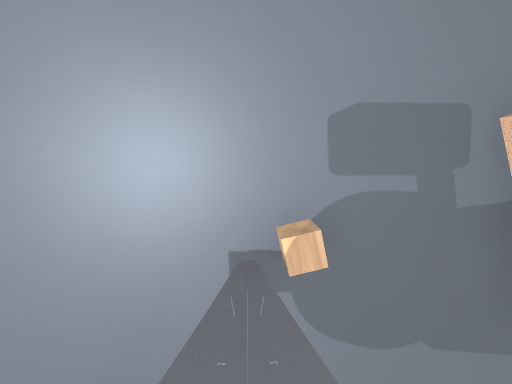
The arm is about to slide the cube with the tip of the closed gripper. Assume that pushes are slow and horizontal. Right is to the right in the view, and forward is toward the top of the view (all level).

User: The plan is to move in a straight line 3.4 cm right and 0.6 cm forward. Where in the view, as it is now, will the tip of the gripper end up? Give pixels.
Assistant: (306, 253)

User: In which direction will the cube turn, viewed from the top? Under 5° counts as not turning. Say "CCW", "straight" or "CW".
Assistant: CCW

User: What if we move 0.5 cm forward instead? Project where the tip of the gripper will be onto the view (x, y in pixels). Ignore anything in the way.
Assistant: (247, 255)
